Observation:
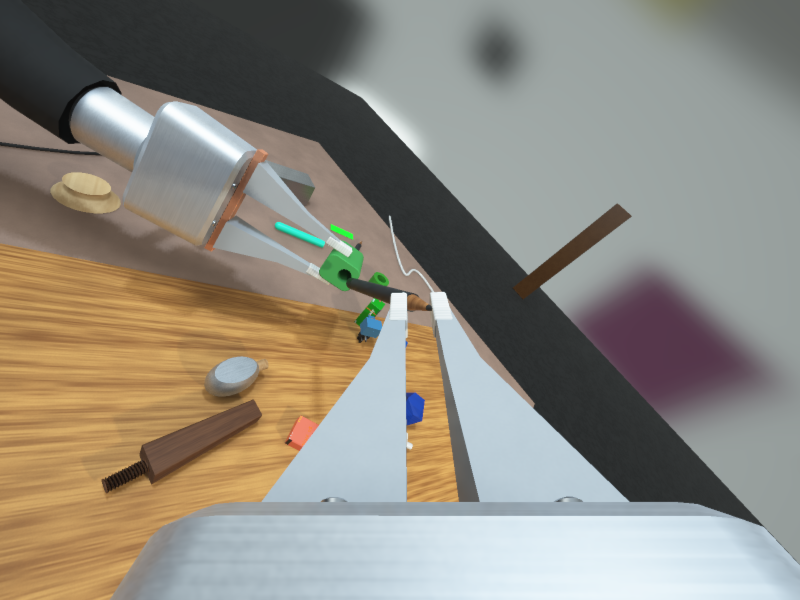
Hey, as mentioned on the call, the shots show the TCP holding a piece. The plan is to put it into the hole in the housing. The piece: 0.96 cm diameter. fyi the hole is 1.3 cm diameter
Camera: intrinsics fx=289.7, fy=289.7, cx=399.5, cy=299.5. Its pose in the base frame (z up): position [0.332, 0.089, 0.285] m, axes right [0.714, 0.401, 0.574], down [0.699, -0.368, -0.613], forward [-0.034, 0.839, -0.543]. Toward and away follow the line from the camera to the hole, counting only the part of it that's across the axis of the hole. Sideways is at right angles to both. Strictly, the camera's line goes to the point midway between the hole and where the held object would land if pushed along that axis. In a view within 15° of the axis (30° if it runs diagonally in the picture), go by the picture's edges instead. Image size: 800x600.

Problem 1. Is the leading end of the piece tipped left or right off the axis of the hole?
Left

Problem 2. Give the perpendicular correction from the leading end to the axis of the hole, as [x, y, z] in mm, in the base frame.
[-5.3, -4.0, -6.1]

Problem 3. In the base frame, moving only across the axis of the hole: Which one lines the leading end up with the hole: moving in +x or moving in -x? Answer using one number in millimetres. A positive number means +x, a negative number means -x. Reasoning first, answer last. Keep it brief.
Move right ≈ -7.8 mm, along [0.88, 0.42, 0.24]
Move away from the camera ≈ 4.6 mm, along [0.33, -0.17, -0.93]
x: -7.8 × 0.88 + 4.6 × 0.33 = -5.3 mm
=> -5.3

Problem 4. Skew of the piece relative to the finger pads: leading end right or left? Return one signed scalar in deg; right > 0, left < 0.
-26

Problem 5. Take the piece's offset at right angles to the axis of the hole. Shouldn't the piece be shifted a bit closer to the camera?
No

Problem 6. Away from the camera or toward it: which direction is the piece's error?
Toward the camera.

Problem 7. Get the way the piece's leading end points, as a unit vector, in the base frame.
[-0.43, 0.63, -0.65]

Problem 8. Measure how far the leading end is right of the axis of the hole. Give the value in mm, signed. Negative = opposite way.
7.8

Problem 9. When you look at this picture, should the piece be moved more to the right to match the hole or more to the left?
left

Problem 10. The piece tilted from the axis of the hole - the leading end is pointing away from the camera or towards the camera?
Away

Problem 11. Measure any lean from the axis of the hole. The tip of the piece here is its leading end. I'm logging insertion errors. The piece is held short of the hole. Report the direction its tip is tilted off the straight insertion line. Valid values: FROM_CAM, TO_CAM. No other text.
FROM_CAM

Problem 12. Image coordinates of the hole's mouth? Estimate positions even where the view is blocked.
x=344, y=275

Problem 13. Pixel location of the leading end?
x=351, y=283

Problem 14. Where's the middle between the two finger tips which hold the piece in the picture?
x=418, y=301

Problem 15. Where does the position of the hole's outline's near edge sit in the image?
x=346, y=269

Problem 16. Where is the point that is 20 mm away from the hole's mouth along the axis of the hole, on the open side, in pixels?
x=341, y=283

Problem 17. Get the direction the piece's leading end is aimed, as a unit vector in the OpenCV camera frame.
[-0.43, -0.14, 0.89]

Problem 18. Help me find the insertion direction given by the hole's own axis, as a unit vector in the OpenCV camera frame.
[-0.05, -0.40, 0.92]

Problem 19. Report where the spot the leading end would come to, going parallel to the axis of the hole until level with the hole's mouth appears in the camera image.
x=354, y=274

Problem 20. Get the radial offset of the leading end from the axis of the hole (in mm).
9.0 mm
